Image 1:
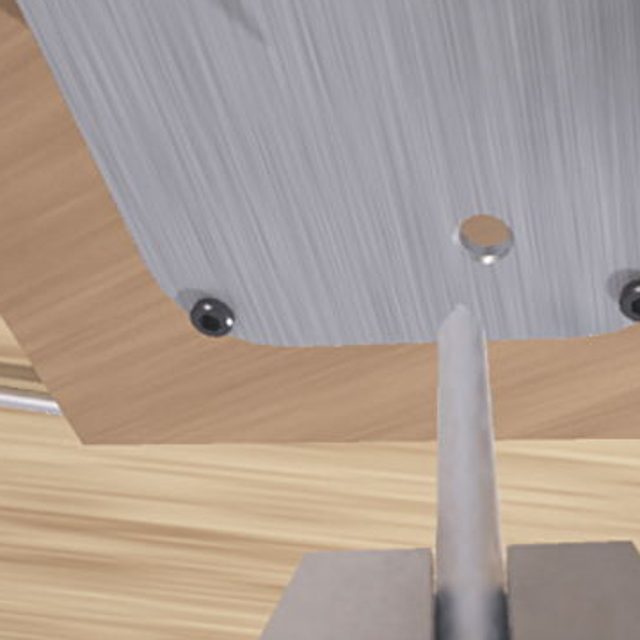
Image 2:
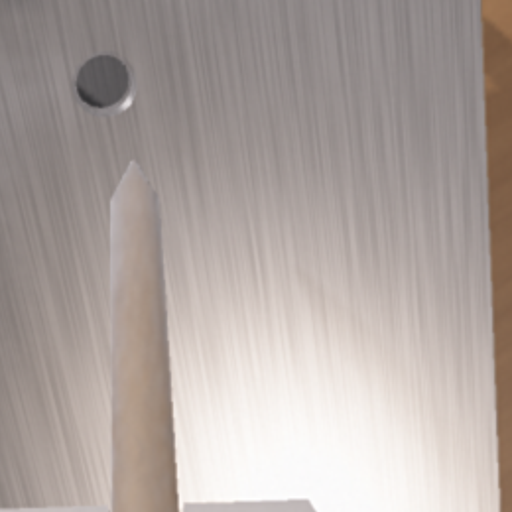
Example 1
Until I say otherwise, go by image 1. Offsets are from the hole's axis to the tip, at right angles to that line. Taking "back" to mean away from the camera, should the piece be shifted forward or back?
back

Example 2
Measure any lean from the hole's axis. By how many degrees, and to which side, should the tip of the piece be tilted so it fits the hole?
6° to the right

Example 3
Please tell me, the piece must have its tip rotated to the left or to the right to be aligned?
To the right.

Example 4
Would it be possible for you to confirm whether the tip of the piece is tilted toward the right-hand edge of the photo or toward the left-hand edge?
It is tilted toward the left-hand edge.

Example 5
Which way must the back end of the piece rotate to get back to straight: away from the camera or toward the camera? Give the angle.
Away from the camera, 19°

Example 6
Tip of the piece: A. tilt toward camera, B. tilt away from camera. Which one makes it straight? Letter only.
A

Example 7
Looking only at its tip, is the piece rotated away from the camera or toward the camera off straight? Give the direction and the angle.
Away from the camera, 19°

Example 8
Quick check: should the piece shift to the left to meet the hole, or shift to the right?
It should shift to the right.

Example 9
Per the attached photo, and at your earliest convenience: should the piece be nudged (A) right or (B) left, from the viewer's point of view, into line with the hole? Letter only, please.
A
